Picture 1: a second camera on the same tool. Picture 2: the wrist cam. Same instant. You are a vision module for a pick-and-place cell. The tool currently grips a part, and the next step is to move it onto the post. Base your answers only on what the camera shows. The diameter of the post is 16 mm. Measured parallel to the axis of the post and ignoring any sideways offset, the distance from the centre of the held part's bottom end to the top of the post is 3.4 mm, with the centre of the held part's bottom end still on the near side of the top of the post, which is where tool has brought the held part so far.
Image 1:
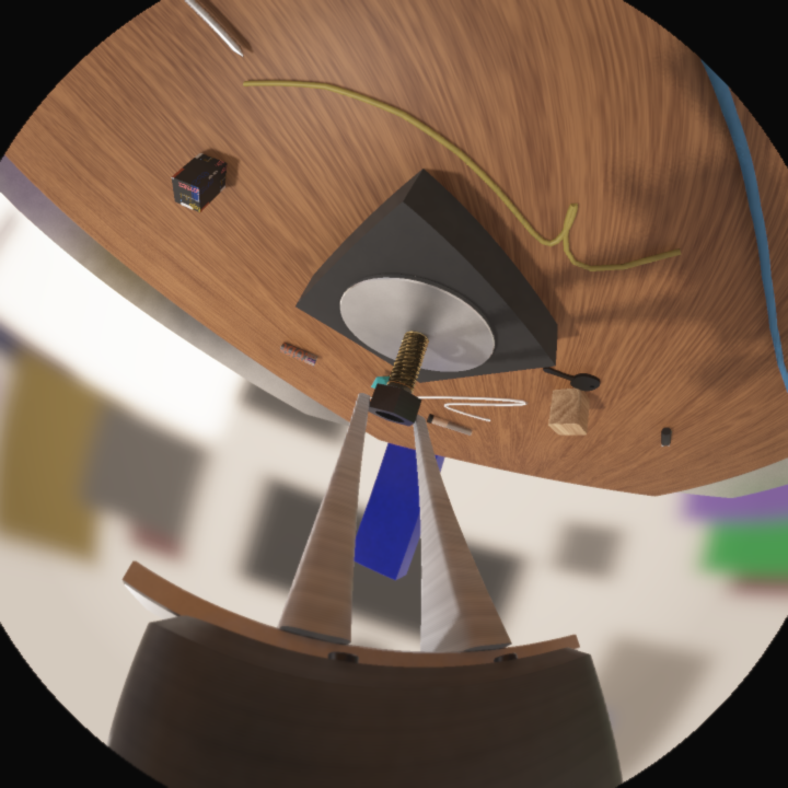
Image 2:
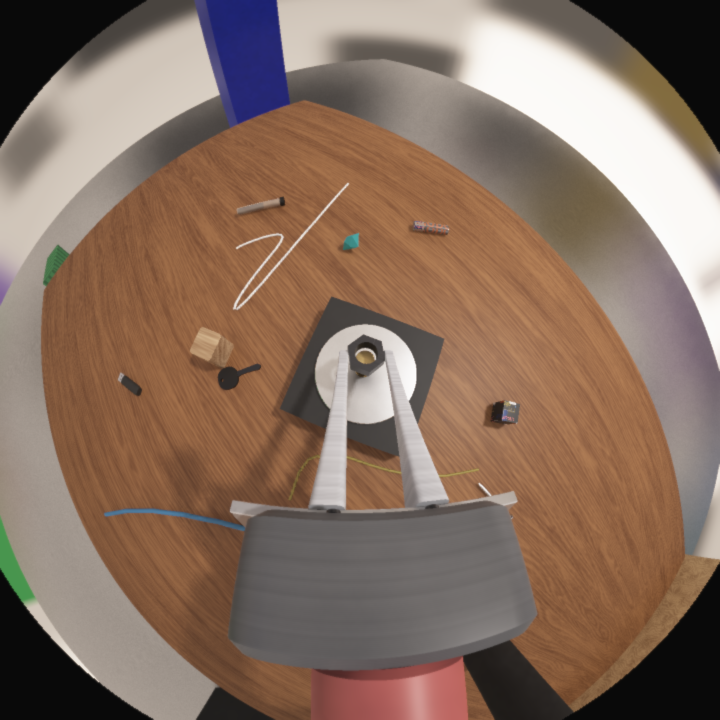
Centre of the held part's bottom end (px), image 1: (397, 394)
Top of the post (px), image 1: (399, 388)
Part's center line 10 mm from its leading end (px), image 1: (391, 410)
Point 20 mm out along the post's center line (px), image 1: (388, 422)
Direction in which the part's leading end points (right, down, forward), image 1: [0.33, -0.91, 0.26]
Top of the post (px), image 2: (365, 359)
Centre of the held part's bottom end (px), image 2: (365, 358)
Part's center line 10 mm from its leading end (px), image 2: (366, 354)
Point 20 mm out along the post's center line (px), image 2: (366, 352)
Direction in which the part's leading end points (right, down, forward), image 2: [-0.03, 0.30, 0.95]
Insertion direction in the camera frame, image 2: [-0.02, 0.27, 0.96]
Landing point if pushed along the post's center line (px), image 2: (365, 359)
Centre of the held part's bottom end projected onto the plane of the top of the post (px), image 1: (399, 388)
